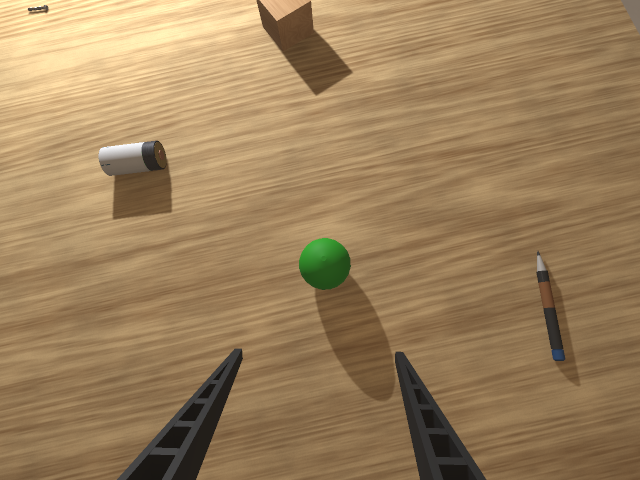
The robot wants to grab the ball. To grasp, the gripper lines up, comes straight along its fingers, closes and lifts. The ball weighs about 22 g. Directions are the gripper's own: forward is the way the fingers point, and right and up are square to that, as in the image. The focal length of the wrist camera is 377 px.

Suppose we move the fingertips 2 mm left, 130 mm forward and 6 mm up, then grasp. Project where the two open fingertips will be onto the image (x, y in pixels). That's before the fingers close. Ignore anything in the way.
[280, 257] and [370, 257]

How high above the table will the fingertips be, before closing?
26 mm

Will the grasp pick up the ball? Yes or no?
Yes

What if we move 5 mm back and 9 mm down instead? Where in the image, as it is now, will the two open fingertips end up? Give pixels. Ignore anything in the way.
[241, 377] and [395, 381]

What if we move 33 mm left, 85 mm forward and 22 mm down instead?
[229, 313] and [329, 315]

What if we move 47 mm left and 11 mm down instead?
[147, 372] and [293, 375]

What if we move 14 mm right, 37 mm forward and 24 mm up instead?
[282, 278] and [414, 279]
